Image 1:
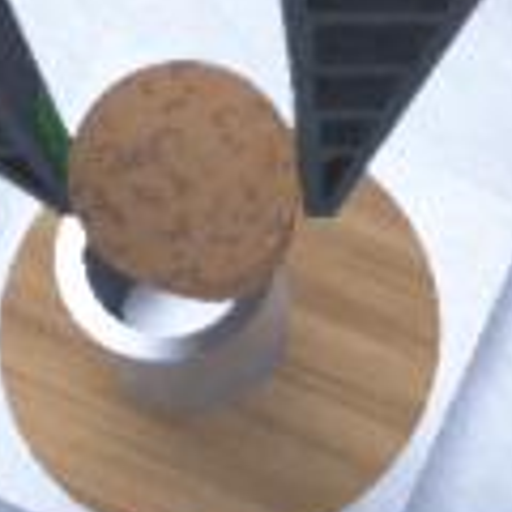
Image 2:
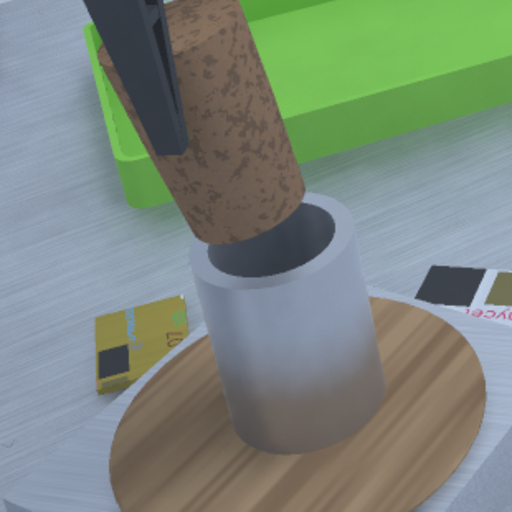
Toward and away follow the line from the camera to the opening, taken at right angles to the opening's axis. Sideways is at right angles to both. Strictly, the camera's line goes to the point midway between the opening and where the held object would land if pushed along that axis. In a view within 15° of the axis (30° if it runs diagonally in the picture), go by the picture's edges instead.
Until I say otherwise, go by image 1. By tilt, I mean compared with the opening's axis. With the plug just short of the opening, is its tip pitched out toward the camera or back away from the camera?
Back away from the camera

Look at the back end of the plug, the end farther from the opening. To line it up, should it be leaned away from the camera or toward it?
Away

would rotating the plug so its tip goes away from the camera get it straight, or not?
no

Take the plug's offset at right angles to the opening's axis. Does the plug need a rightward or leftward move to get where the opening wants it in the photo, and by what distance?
Leftward, 8.2 mm

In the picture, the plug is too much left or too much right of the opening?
Too much right

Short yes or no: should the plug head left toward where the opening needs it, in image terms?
Yes
